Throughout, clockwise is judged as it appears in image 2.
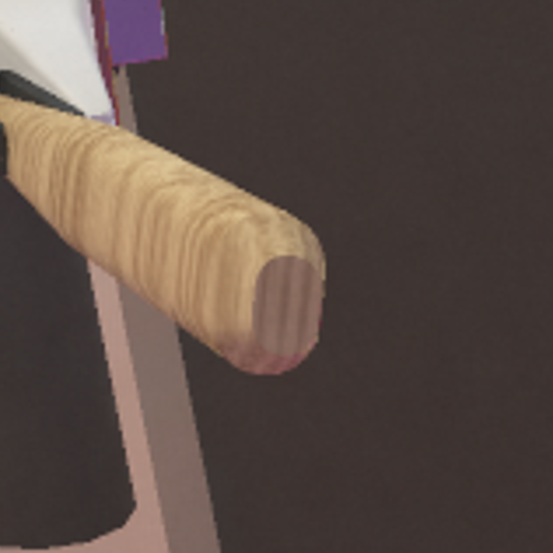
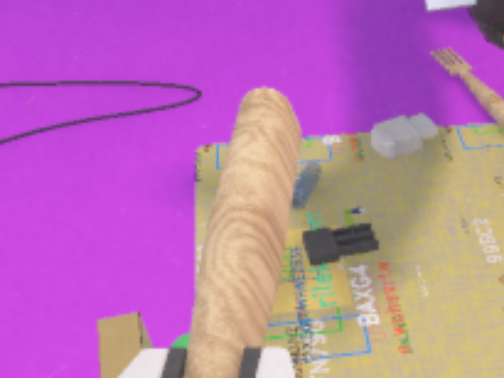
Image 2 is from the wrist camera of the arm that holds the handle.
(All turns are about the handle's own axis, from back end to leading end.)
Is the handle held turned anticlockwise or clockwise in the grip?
Anticlockwise
